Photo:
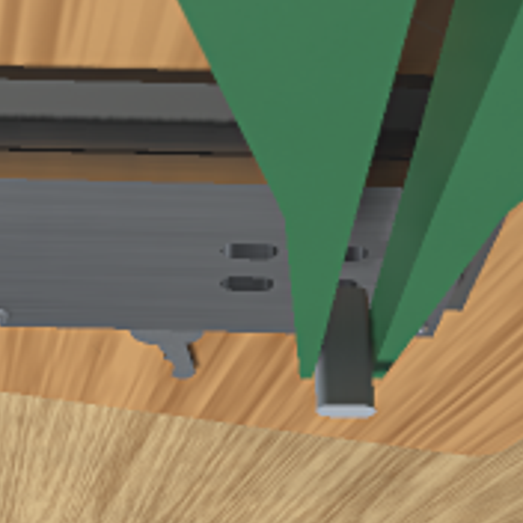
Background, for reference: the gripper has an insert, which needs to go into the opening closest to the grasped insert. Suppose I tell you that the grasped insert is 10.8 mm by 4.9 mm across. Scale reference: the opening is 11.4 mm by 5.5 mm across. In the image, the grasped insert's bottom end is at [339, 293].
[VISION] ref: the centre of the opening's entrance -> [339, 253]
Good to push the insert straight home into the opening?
Yes. It's lined up and straight, so slide it straight in.
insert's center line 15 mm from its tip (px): [343, 360]
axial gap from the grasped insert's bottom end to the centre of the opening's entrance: 9.4 mm
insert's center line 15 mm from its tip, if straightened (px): [343, 360]
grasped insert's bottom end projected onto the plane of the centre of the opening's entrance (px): [338, 253]
